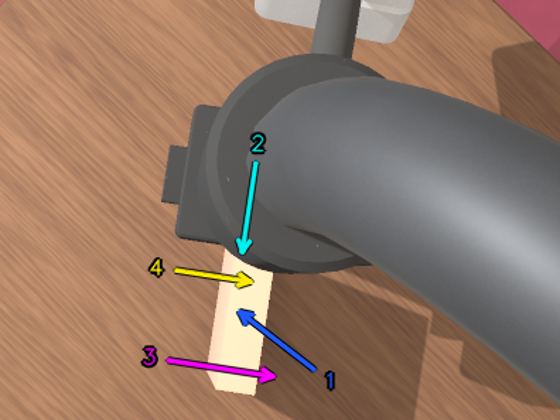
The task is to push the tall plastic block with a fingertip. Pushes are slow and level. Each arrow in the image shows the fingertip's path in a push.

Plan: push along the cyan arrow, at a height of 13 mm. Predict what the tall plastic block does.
It slides along with almost no turn.
